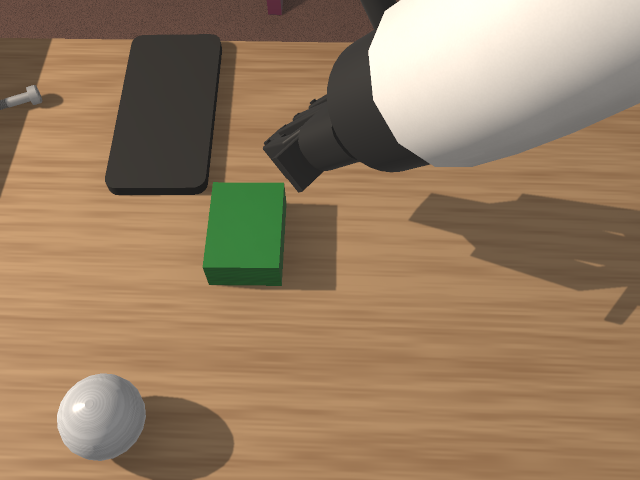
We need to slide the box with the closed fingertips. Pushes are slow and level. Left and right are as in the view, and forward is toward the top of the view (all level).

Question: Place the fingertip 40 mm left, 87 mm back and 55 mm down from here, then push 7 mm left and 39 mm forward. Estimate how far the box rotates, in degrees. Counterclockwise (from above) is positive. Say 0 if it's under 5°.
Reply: -19
